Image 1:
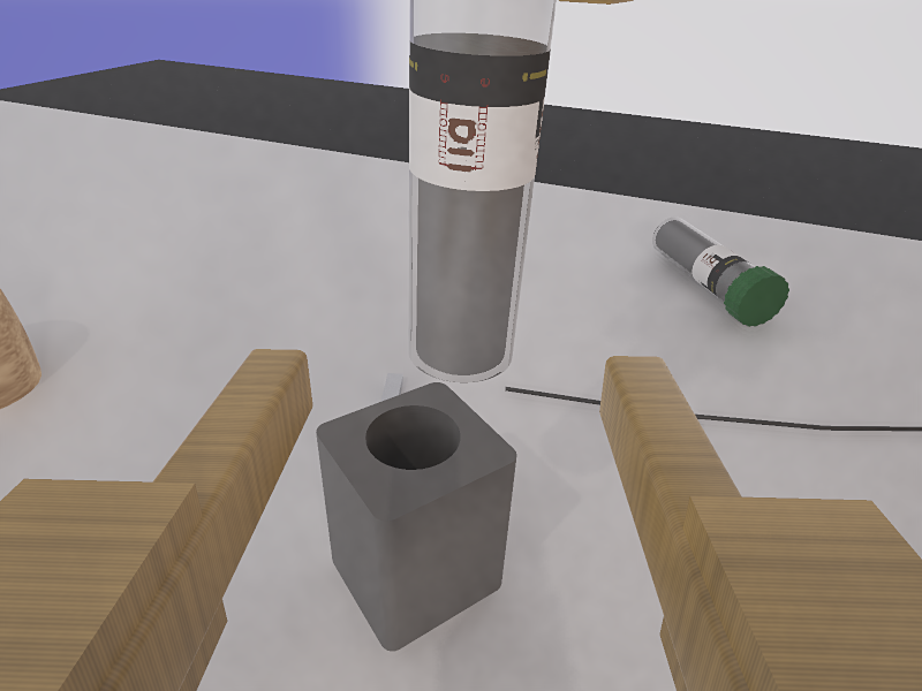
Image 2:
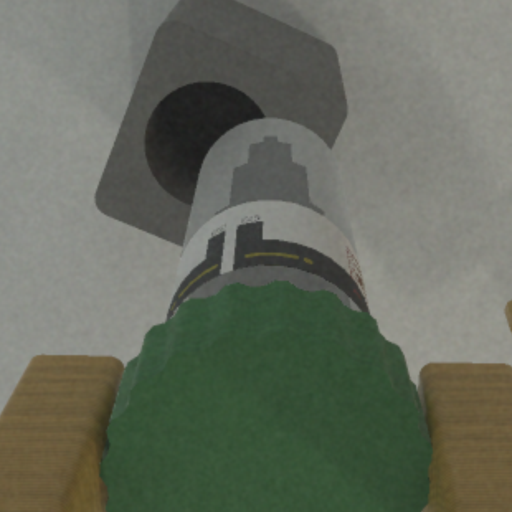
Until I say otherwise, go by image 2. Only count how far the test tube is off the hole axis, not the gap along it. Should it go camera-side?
No.
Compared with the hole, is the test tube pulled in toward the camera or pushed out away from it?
Pulled in
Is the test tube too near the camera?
Yes
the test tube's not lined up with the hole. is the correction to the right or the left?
to the left
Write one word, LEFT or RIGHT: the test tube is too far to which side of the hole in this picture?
RIGHT
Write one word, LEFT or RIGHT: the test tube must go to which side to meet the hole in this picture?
LEFT
